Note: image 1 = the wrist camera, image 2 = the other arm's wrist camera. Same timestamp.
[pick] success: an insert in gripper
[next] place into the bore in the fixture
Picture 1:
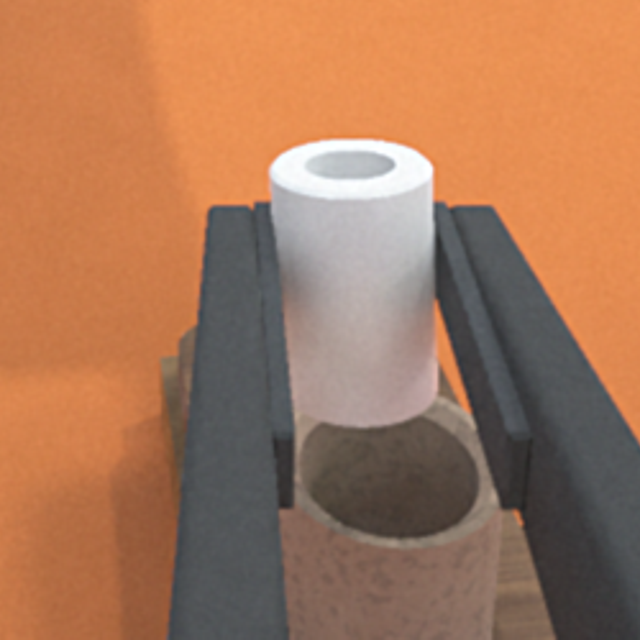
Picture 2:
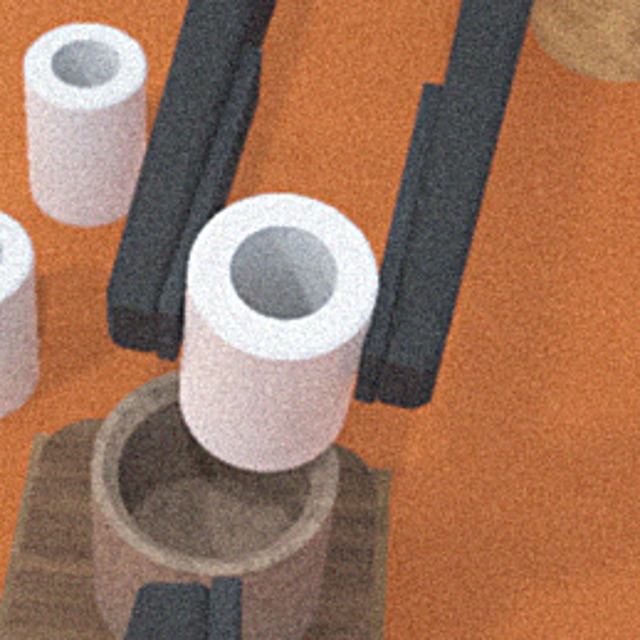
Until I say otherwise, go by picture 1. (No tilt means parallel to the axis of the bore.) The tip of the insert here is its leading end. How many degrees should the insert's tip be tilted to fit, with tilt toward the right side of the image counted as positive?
-4°

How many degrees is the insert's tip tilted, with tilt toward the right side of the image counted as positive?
4°

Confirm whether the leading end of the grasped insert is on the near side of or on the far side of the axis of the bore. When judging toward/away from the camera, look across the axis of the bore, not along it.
Near side

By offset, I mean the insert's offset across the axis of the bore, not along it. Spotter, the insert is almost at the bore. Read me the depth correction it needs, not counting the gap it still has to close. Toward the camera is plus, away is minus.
-3.1 mm

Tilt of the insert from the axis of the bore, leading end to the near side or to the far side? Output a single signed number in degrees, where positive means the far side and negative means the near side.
-9

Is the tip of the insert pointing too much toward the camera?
Yes
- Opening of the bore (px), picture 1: (388, 457)
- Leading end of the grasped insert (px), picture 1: (358, 383)
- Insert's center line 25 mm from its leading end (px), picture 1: (350, 193)
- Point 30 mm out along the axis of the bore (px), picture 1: (399, 260)
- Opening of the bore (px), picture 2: (215, 465)
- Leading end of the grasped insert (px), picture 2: (264, 392)
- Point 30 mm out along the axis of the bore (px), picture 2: (225, 313)
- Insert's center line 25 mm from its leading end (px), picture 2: (281, 289)
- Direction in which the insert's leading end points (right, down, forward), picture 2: [-0.07, 0.53, 0.84]
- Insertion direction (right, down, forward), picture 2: [-0.06, 0.67, 0.74]
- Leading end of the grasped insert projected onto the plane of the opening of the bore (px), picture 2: (258, 458)
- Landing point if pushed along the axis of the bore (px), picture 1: (354, 470)
